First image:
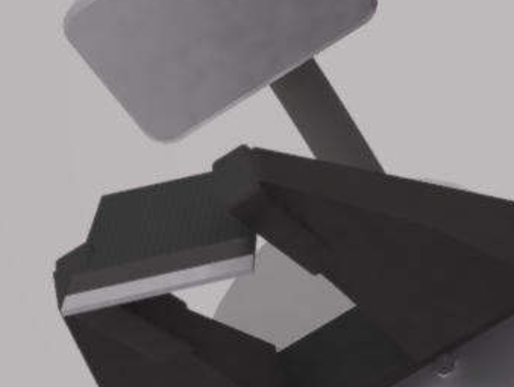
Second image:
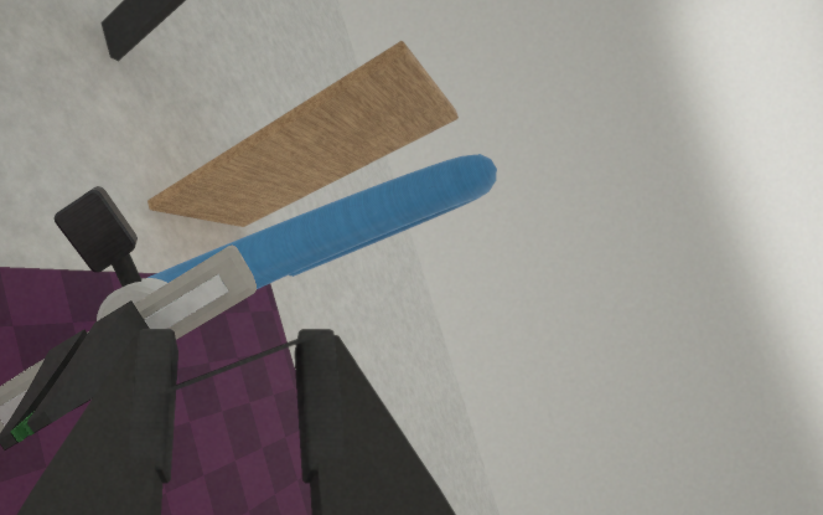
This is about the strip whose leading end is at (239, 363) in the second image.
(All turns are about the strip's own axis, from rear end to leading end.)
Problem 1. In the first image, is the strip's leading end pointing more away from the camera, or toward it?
toward
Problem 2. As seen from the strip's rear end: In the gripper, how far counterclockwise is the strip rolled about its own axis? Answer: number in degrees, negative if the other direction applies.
+21
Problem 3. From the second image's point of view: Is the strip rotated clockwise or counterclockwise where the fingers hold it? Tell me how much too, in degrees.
counterclockwise, 21°
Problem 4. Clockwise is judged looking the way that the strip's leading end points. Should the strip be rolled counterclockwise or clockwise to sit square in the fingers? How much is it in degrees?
clockwise, 21°
